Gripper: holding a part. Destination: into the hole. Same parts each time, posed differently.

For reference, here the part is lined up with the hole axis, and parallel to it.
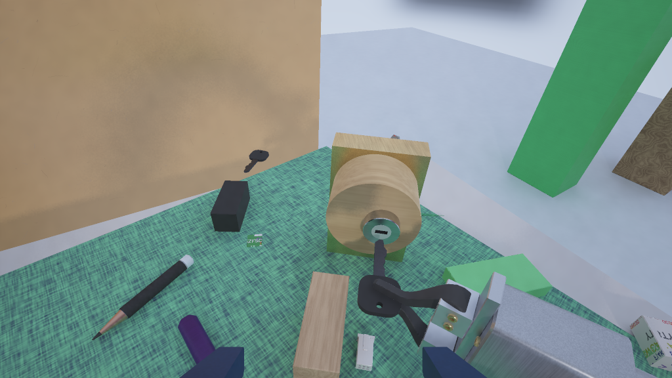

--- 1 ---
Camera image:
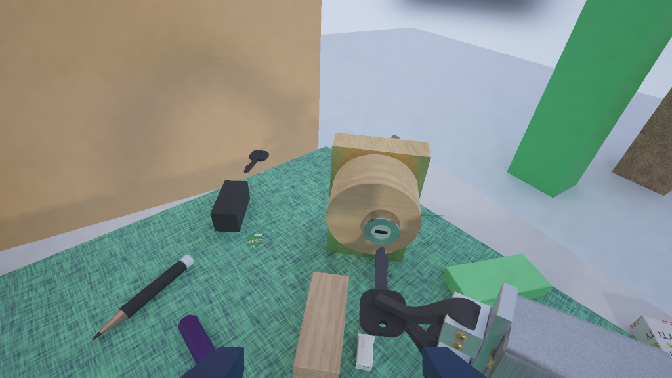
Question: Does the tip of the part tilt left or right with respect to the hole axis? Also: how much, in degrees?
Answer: 2° left
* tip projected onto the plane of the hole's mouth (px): (382, 224)
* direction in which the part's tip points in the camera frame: [0.11, -0.63, 0.76]
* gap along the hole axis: 23 mm

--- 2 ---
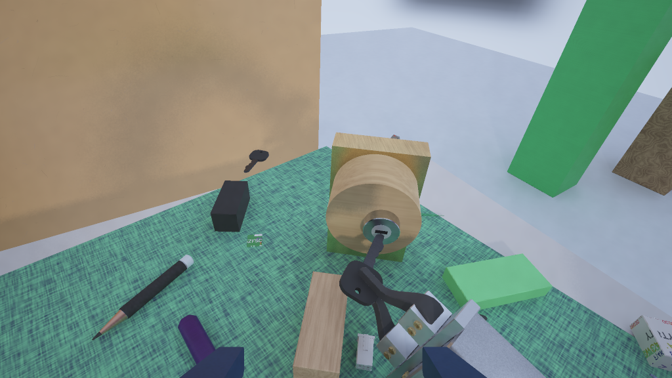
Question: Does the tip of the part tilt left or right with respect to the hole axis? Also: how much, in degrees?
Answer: 16° right
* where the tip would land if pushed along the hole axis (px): (382, 234)
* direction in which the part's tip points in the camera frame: [0.41, -0.54, 0.73]
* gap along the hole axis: 1 mm

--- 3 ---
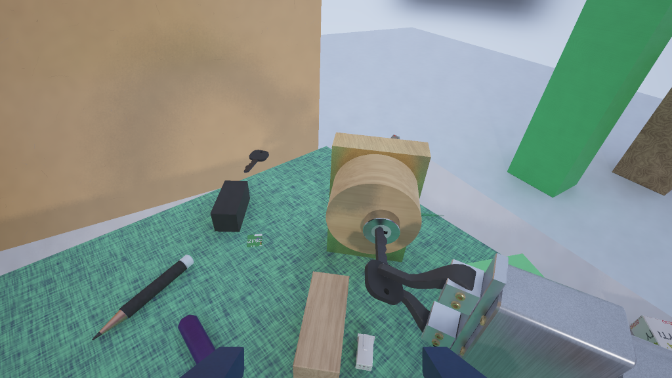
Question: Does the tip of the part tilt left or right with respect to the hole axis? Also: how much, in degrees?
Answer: 4° left
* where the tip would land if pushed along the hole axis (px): (380, 226)
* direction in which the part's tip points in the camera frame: [0.07, -0.62, 0.78]
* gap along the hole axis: 2 mm

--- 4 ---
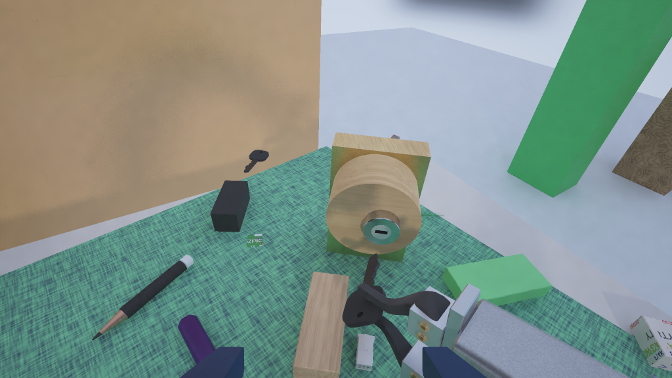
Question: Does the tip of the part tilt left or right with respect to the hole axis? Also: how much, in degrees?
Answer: 7° right
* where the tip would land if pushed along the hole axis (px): (376, 237)
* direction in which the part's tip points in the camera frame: [0.27, -0.48, 0.83]
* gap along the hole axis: 18 mm

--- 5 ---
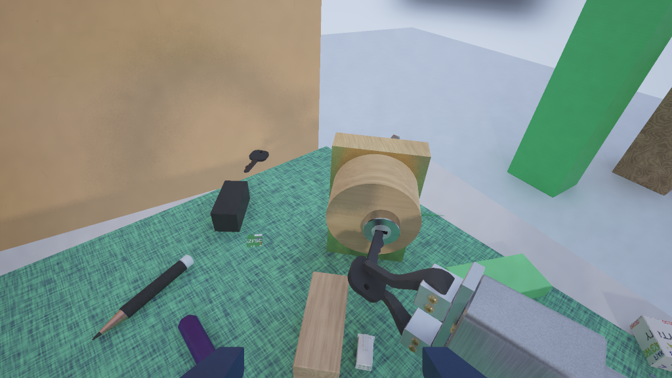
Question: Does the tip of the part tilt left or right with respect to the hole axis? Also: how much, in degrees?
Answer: 9° right
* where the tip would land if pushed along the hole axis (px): (380, 232)
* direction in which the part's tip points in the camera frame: [0.31, -0.52, 0.80]
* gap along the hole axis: 0 mm
